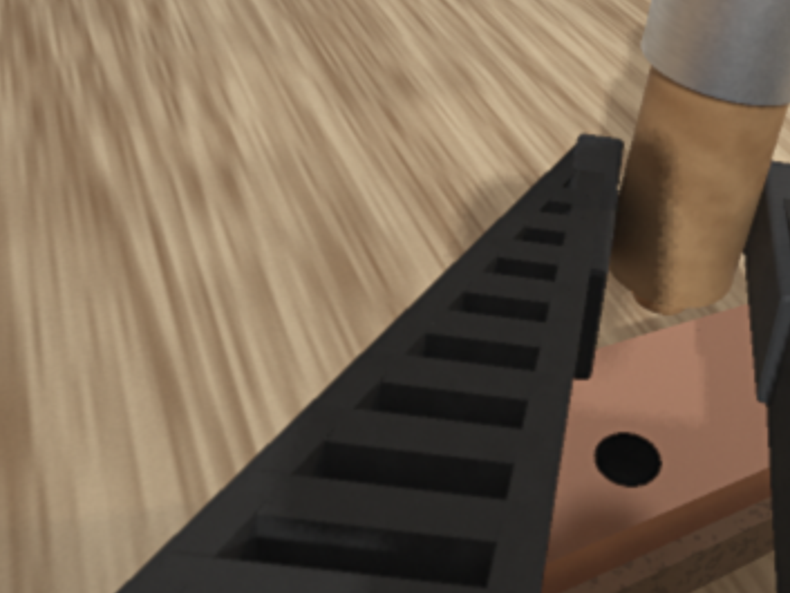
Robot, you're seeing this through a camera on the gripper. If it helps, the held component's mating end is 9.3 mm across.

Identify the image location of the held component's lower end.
[659, 295]
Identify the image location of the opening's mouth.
[628, 458]
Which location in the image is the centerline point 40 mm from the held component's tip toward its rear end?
[726, 60]
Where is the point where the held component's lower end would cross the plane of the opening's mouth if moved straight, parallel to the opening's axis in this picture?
[632, 415]
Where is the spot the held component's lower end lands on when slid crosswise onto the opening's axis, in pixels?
[656, 334]
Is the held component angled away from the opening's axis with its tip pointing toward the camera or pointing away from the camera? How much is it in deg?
Toward, 0.8 degrees
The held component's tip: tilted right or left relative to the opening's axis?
Left
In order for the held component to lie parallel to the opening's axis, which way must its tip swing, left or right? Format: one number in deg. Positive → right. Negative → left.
2.6
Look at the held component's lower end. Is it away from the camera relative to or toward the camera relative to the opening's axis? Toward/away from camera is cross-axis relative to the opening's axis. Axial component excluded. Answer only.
Away
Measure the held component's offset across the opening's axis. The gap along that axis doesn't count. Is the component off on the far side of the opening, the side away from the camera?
Yes
